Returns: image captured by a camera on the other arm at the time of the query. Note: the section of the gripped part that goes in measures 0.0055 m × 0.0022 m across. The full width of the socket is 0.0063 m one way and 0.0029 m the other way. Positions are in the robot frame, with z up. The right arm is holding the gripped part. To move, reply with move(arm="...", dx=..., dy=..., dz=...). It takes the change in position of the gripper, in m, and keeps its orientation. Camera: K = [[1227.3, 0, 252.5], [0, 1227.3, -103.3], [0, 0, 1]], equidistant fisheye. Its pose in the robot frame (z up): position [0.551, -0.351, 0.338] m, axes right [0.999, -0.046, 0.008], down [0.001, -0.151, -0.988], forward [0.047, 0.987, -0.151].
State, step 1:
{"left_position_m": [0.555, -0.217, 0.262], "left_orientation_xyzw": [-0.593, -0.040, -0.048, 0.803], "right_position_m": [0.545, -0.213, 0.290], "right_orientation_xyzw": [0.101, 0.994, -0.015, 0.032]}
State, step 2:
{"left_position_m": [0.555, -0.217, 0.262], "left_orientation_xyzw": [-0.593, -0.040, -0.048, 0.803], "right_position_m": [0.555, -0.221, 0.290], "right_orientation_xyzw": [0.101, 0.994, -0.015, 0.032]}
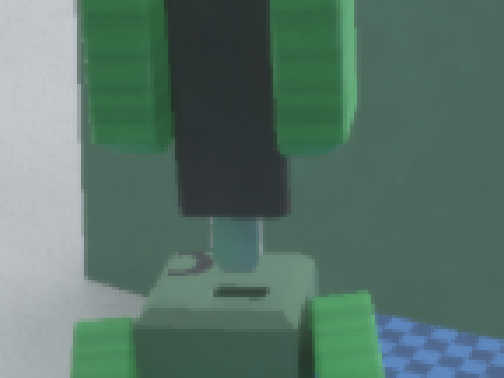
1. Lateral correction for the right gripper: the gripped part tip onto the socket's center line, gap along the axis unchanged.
move(arm="right", dx=0.000, dy=0.000, dz=0.000)
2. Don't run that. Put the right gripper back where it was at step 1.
move(arm="right", dx=-0.010, dy=0.008, dz=0.000)
